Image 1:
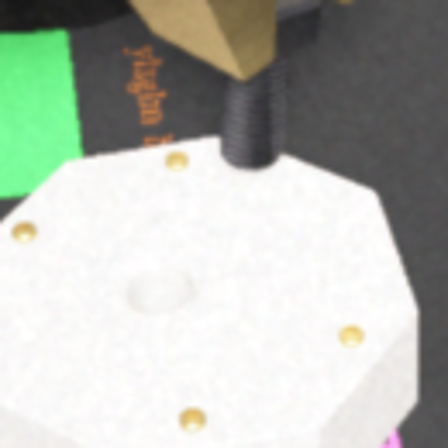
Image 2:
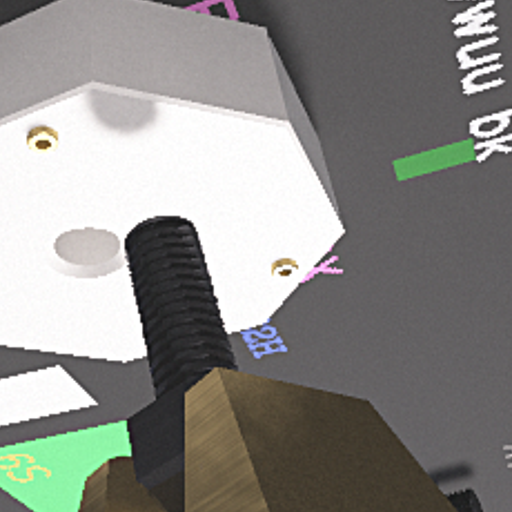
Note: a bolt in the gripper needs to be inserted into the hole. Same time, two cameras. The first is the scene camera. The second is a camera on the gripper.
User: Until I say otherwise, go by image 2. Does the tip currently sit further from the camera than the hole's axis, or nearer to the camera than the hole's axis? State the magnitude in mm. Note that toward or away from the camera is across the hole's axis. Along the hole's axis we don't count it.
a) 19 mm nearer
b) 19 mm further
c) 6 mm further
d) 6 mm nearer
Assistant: a

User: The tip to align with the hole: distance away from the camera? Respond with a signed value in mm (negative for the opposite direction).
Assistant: +19

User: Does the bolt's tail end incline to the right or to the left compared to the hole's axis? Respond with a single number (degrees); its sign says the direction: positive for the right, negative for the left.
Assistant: +6

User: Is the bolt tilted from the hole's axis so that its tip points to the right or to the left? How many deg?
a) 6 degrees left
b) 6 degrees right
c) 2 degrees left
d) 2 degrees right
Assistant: a
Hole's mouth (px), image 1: (159, 283)
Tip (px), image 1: (250, 152)
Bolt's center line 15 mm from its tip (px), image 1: (257, 76)
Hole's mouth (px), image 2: (87, 254)
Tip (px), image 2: (160, 237)
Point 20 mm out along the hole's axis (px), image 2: (91, 371)
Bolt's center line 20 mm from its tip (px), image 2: (194, 374)
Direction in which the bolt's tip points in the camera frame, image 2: [-0.12, -0.73, 0.68]
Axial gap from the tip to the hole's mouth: 11 mm
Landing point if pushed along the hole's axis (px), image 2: (153, 170)
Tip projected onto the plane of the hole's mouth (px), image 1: (254, 207)
